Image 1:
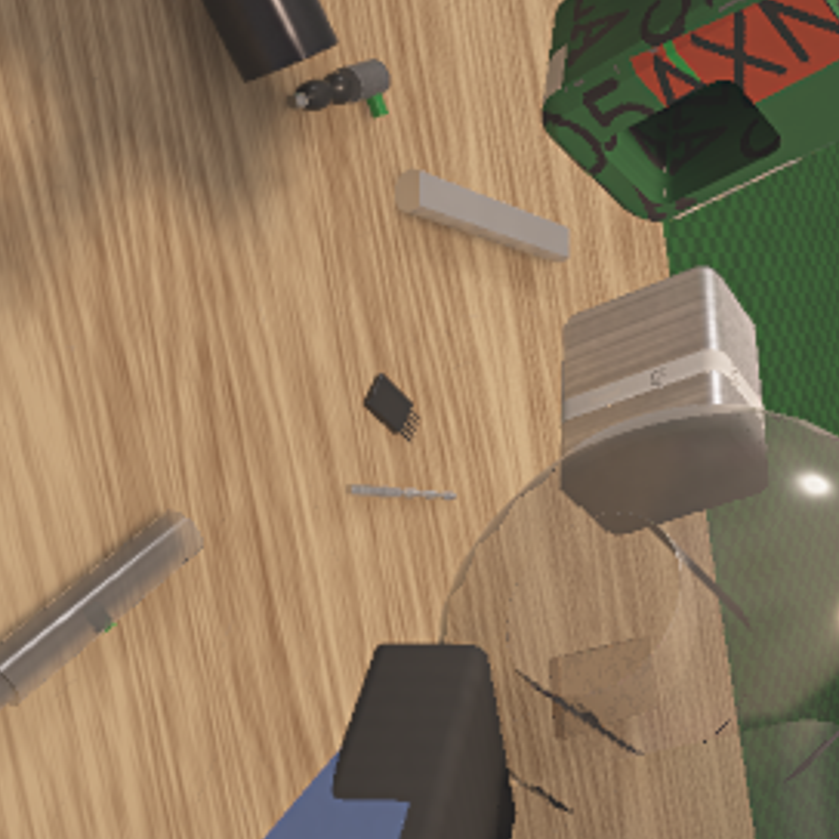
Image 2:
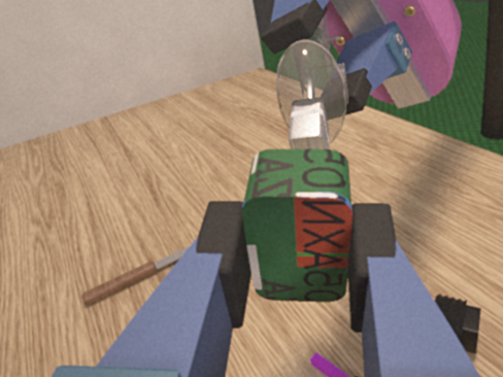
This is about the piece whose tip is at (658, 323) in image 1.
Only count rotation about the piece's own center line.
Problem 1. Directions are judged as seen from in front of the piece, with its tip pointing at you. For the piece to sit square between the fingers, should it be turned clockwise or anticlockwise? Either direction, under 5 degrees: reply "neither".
anticlockwise

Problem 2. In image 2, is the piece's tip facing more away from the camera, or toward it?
toward
